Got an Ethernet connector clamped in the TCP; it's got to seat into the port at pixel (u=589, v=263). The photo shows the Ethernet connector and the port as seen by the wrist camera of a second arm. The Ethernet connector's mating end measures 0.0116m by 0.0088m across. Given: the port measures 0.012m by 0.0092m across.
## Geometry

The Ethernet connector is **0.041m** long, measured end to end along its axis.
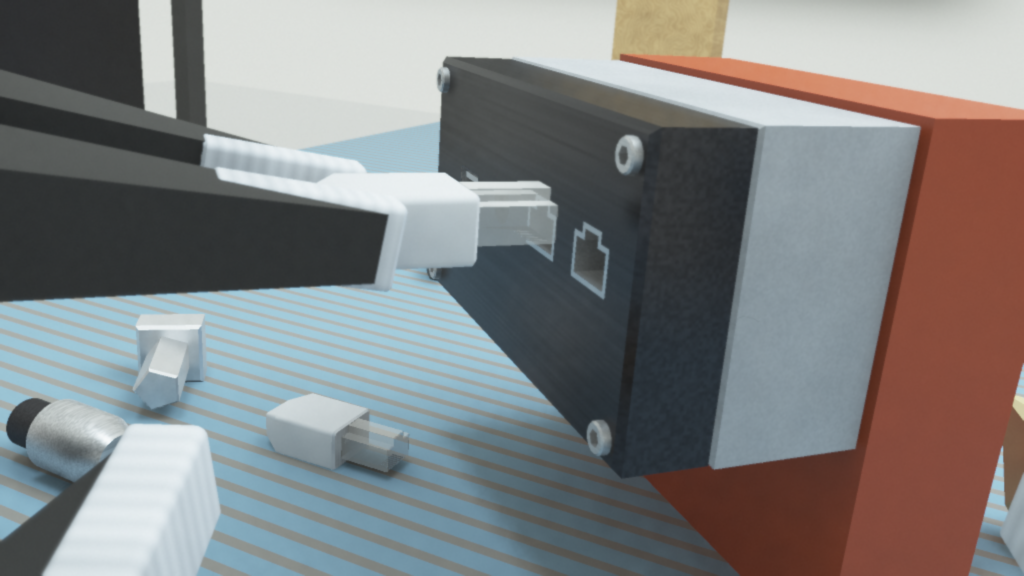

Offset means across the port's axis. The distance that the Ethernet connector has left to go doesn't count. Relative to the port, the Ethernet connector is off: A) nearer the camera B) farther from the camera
A

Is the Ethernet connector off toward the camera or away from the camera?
toward the camera

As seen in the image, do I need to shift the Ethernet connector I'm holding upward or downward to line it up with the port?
downward
